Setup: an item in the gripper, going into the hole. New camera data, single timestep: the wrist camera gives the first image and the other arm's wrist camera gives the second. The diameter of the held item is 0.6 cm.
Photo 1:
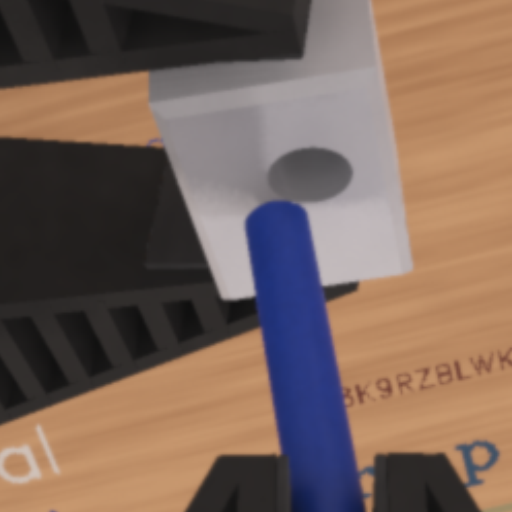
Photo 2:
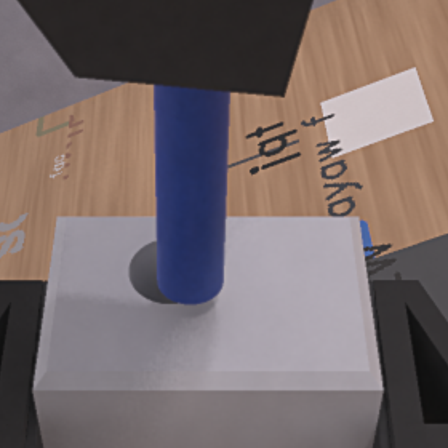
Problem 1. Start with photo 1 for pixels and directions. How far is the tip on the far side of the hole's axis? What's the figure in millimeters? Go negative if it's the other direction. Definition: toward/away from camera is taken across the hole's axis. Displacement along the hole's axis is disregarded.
2
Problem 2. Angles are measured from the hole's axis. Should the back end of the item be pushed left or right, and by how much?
Left, 5.0°
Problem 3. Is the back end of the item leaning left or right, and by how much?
Right, 5.0°
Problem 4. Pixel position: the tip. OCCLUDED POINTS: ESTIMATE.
x=275, y=216
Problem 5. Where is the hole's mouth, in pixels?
x=310, y=175
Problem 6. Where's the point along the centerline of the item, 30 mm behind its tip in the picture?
x=327, y=505
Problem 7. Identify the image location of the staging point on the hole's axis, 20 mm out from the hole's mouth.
x=325, y=356
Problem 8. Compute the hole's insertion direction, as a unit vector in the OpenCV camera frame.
[-0.07, -0.79, 0.62]
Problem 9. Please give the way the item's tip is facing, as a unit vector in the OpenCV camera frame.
[-0.16, -0.78, 0.61]
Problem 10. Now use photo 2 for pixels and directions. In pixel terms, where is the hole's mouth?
x=170, y=270
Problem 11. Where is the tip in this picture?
x=190, y=284
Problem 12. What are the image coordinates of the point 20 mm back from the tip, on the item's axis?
x=191, y=109
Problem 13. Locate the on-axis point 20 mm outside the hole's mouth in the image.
x=164, y=115
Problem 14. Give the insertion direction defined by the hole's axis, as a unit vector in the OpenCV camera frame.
[0.00, 0.75, 0.66]
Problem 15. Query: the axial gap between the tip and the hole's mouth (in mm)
3 mm
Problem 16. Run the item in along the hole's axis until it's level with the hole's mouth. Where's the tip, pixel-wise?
x=190, y=302
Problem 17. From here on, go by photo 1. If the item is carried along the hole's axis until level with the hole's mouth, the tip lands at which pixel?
x=274, y=195
